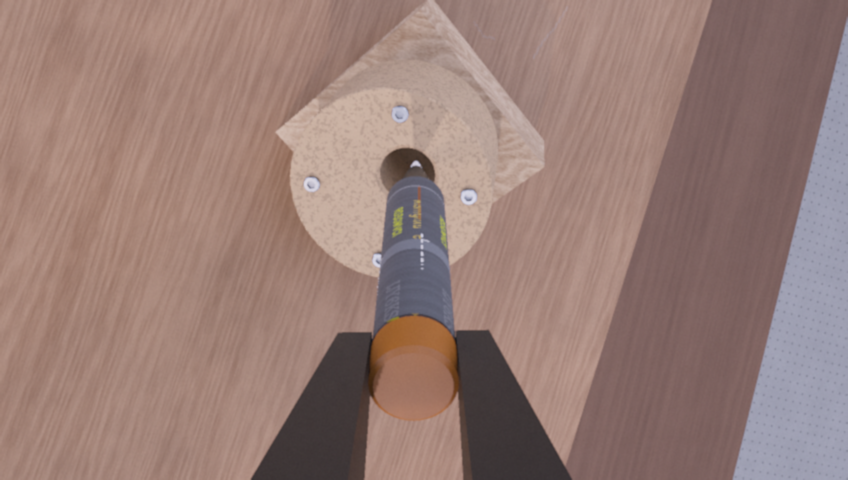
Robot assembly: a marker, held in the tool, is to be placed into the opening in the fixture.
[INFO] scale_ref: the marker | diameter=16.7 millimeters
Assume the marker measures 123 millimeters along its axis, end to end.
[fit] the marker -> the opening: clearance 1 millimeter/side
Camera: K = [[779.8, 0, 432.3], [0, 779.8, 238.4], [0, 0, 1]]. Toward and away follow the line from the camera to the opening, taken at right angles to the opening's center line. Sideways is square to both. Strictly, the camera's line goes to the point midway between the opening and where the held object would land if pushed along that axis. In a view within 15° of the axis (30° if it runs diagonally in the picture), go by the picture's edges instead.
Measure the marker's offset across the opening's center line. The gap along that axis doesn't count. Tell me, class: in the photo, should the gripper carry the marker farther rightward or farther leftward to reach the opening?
It should carry it farther leftward.

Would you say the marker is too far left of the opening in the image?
No

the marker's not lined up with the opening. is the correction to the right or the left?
to the left

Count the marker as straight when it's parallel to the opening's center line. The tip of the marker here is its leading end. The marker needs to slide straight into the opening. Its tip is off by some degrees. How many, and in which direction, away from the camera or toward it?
3 degrees, away from the camera.

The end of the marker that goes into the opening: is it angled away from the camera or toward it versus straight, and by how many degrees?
Away from the camera, 3°

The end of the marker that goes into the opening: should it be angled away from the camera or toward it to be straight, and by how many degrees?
Toward the camera, 3°

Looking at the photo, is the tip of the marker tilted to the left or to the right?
To the left.

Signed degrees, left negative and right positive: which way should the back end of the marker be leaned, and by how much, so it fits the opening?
-7°

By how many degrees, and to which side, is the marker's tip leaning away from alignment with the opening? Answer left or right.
7 degrees, left

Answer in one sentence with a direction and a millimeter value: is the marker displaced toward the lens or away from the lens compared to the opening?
It is displaced 5.6 mm toward the lens.
